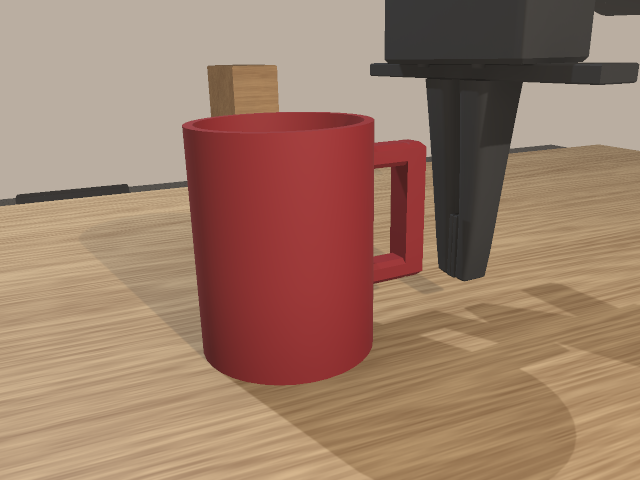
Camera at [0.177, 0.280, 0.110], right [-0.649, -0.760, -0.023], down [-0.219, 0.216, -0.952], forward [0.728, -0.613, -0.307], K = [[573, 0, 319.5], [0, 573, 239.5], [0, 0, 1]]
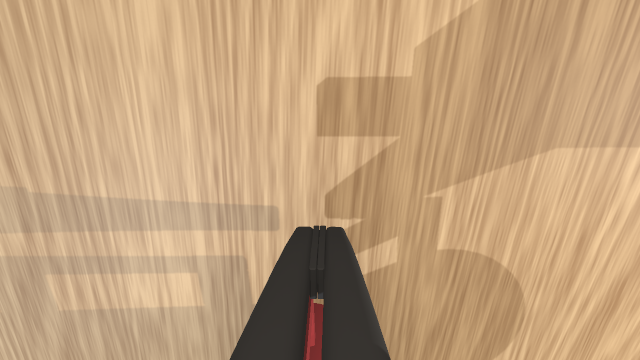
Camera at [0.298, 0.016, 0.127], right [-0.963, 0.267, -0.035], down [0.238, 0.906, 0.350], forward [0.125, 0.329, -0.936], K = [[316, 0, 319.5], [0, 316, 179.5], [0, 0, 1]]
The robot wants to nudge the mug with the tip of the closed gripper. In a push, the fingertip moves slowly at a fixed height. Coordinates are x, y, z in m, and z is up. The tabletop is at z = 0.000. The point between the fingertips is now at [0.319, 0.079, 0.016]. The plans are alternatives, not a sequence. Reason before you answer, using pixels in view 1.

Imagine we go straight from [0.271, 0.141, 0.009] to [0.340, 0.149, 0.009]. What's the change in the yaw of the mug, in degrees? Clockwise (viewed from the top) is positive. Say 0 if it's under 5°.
Center of mass: [299, 247]
Path: [468, 383] to [311, 321]
Looking along the push, its line passes 0.001 m left of the center of mass.
That leaves almost no lever to turn it.
Answer: 0

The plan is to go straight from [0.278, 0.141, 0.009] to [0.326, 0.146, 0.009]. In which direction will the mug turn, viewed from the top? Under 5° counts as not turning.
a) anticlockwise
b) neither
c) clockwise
Center of mass: [299, 247]
Path: [450, 372] to [340, 329]
The line of the push goes through the center of mass.
That leaves almost no lever to turn it.
Answer: b
